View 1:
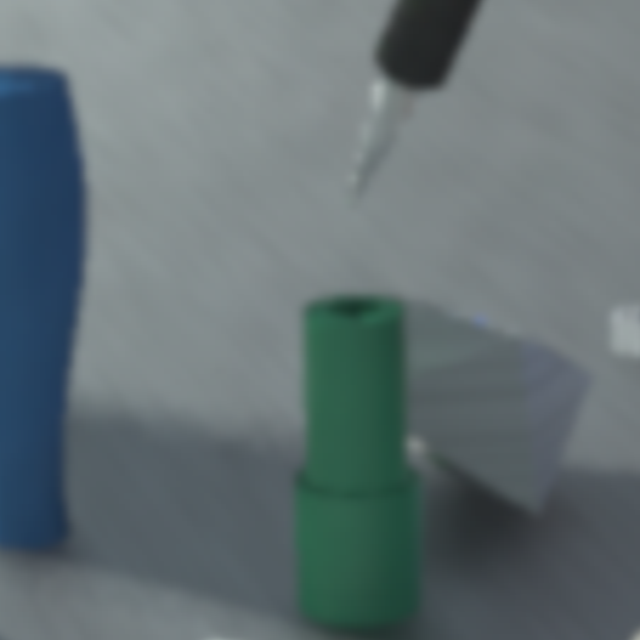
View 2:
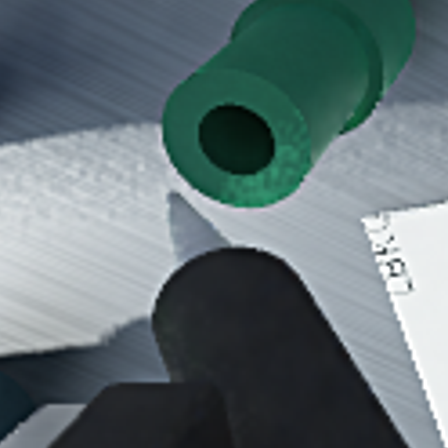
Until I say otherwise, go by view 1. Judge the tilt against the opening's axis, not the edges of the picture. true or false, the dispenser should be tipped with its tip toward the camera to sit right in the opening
true
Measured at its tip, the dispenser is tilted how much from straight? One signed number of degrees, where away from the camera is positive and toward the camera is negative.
+22.1°
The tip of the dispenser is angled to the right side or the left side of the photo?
It is angled to the left side.
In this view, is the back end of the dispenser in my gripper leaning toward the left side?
No
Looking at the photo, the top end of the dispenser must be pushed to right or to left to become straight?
left
